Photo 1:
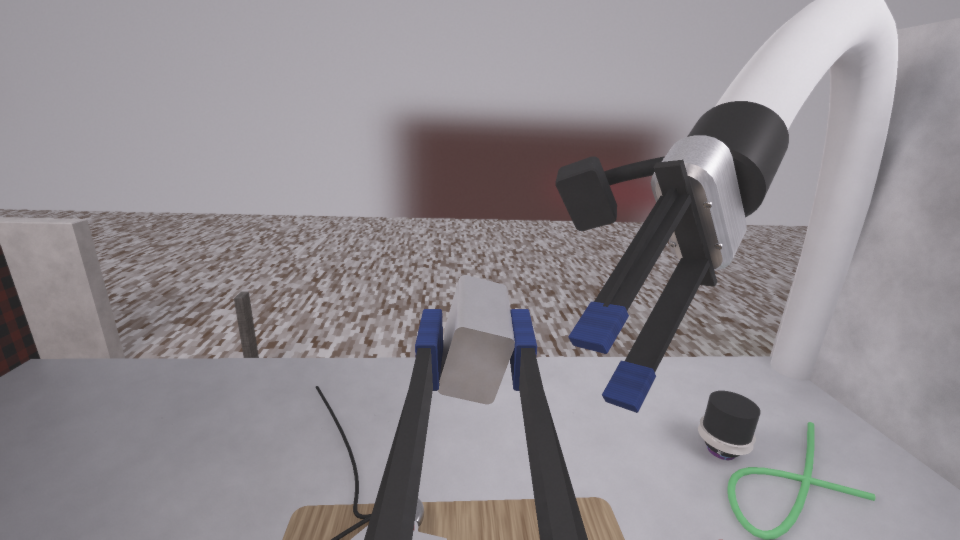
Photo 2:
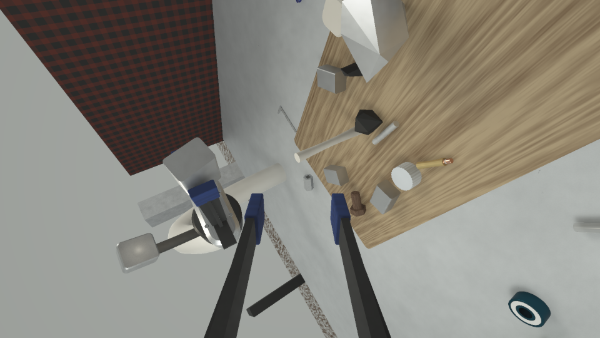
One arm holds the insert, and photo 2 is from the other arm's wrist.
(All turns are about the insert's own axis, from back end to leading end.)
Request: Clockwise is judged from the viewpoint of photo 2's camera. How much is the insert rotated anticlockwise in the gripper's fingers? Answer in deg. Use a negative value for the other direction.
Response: +15.7

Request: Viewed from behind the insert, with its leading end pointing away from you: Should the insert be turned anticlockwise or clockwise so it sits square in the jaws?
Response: anticlockwise

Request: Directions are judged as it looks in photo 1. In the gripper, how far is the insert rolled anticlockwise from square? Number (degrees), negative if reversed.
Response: -15.7

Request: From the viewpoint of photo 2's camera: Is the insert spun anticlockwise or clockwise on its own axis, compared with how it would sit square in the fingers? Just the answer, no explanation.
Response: anticlockwise
